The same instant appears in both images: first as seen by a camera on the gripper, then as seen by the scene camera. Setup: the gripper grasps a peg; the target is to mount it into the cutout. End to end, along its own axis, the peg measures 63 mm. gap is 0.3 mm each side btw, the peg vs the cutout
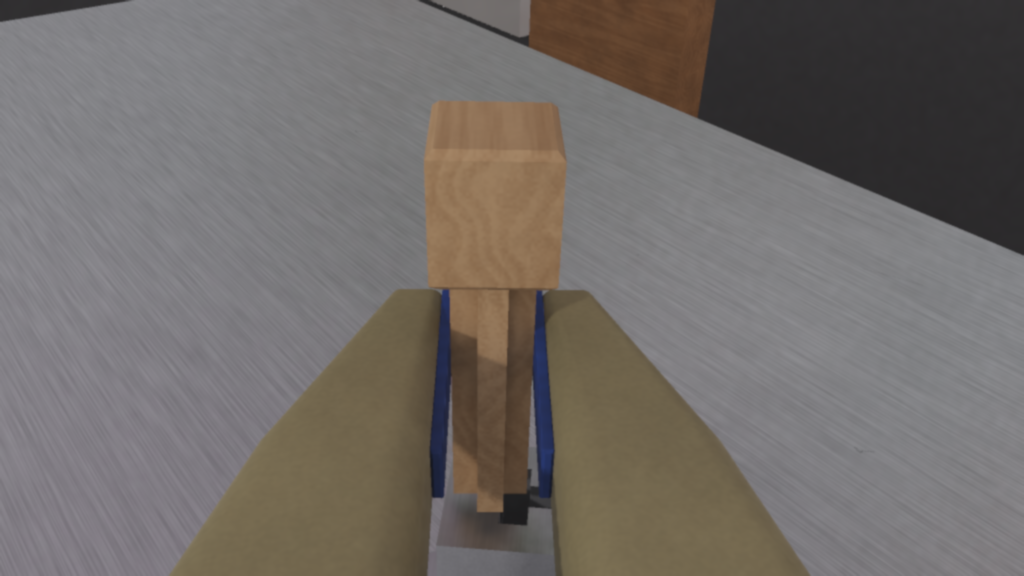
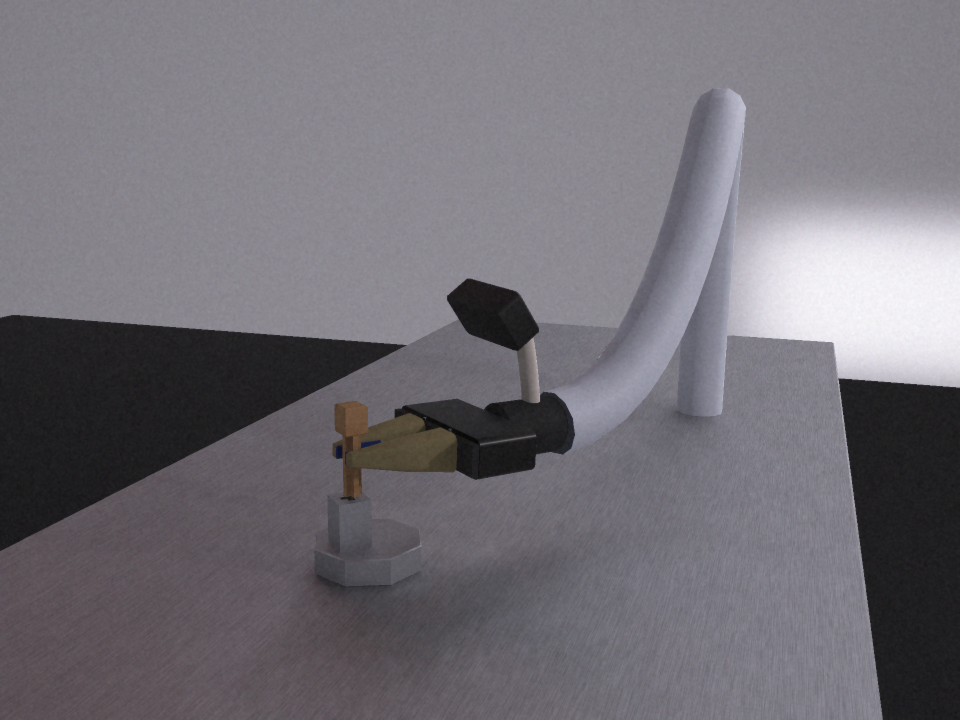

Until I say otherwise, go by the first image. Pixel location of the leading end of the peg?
(490, 484)
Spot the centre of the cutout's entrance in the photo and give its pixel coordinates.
(515, 495)
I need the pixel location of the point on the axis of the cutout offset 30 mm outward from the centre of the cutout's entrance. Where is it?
(521, 353)
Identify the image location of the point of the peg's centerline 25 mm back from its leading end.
(491, 365)
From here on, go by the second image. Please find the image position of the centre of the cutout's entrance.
(349, 497)
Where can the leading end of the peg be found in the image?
(352, 494)
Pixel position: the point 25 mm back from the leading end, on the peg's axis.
(352, 459)
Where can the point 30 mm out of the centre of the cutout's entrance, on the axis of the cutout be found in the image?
(348, 455)
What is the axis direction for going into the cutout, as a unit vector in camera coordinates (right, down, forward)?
[-0.01, 0.98, 0.22]
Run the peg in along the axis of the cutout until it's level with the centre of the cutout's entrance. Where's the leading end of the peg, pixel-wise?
(352, 499)
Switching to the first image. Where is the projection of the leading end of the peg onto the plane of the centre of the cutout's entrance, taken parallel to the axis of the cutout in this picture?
(489, 497)
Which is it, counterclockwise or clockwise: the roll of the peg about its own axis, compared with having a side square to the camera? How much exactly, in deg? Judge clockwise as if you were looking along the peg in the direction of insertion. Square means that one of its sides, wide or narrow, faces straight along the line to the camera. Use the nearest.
Counterclockwise, 0.5°
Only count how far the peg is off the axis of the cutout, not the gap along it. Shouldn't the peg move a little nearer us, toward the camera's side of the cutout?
No
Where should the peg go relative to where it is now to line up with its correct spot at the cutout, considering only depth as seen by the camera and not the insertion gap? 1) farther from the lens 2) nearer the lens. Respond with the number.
1
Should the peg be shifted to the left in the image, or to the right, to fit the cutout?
It should be shifted to the right.
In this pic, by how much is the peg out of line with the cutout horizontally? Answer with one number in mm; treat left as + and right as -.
+4.2 mm
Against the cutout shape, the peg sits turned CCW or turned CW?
CCW
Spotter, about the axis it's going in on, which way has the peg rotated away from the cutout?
Counterclockwise
